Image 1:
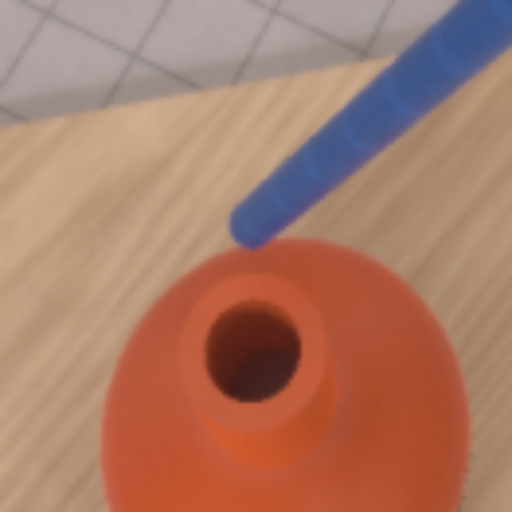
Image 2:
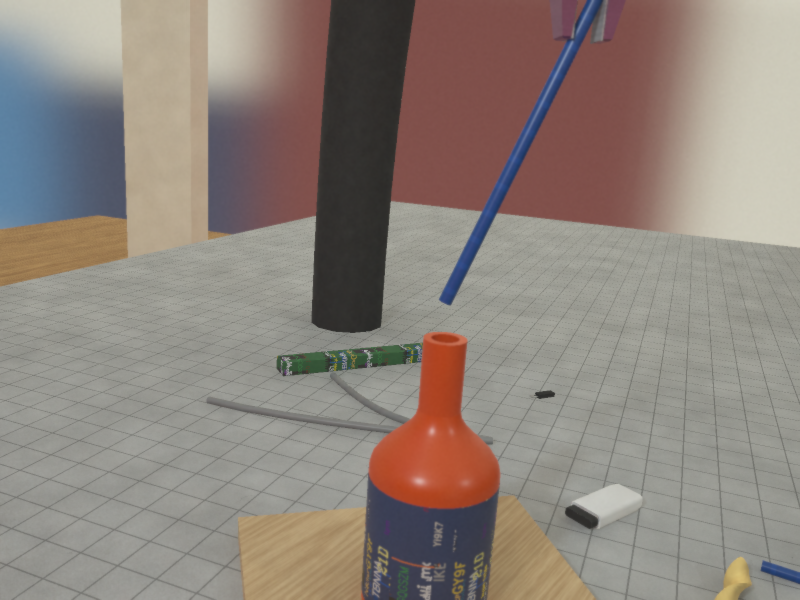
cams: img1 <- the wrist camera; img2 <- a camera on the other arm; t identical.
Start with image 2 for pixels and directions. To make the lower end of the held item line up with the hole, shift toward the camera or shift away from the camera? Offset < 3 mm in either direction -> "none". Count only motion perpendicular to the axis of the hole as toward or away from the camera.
toward
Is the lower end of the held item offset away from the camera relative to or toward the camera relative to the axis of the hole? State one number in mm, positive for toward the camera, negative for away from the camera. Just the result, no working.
-11.6
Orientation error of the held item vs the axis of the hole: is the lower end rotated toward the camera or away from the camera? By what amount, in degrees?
toward, 3.2°
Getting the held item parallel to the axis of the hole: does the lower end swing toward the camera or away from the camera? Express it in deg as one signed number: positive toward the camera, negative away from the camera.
-3.2
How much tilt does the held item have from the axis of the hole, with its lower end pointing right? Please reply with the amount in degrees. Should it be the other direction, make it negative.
-21.3
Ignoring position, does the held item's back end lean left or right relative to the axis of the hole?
right
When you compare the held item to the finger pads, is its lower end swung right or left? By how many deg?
left, 21.5°
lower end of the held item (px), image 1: (252, 224)
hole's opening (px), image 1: (252, 350)
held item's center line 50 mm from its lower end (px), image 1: (404, 92)
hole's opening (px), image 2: (445, 338)
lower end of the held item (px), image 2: (444, 302)
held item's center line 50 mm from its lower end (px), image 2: (498, 193)
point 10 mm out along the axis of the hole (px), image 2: (447, 314)
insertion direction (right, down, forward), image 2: [-0.06, 0.97, 0.25]
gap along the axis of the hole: 12.2 mm
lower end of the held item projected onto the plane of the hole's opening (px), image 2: (442, 329)
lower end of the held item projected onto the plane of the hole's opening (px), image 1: (260, 250)
